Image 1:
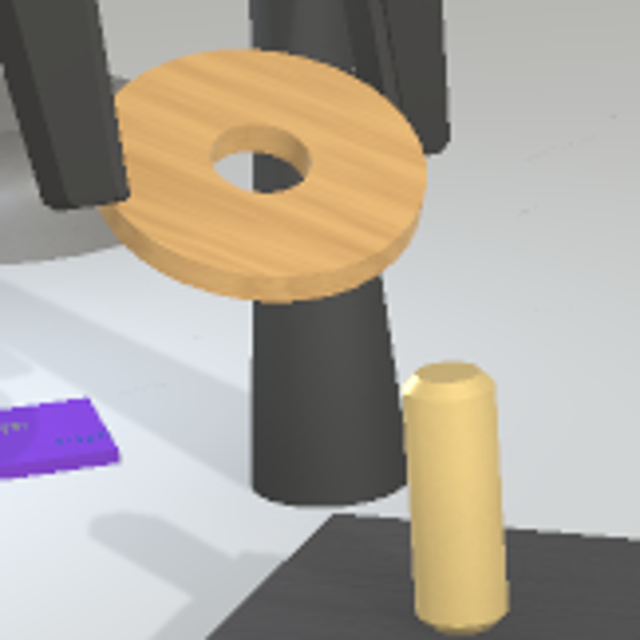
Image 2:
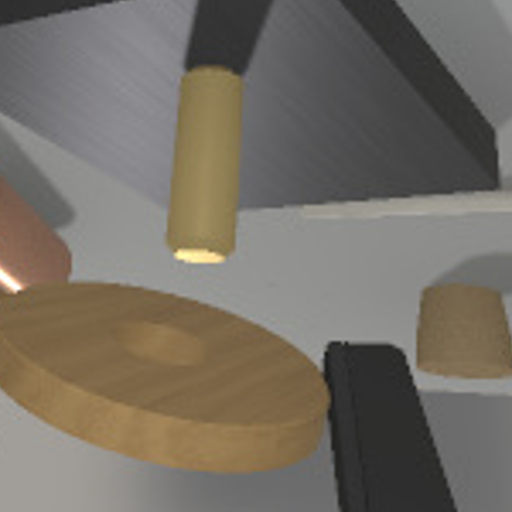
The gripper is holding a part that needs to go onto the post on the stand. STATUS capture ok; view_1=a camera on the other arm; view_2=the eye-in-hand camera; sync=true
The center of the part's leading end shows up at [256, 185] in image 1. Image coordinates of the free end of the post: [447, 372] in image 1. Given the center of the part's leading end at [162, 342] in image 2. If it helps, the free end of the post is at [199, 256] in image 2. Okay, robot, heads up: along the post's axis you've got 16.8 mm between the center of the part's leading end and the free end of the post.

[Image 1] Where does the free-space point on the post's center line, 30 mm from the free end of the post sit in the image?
[431, 103]
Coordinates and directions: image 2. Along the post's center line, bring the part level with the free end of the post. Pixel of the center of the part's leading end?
[175, 194]
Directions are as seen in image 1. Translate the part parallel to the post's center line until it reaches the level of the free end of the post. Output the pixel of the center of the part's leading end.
[267, 326]
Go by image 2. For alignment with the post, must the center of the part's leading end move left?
no
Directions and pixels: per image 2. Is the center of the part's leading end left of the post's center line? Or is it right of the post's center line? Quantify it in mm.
3.8 mm left
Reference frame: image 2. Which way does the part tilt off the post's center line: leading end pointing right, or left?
right
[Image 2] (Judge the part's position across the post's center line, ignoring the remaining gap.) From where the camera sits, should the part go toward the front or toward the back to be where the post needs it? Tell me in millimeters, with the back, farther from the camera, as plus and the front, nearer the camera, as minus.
+28.0 mm
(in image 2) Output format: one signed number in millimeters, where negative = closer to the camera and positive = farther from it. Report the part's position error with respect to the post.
-28.0
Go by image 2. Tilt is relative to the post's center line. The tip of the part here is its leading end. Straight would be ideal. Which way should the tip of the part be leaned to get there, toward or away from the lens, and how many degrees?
Away from the lens, 28.3°
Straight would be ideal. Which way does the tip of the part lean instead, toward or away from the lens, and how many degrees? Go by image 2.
Toward the lens, 28.3°
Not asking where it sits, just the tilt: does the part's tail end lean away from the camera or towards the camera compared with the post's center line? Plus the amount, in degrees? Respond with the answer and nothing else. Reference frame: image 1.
27.7 deg towards
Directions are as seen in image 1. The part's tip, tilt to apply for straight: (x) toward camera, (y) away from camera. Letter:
x
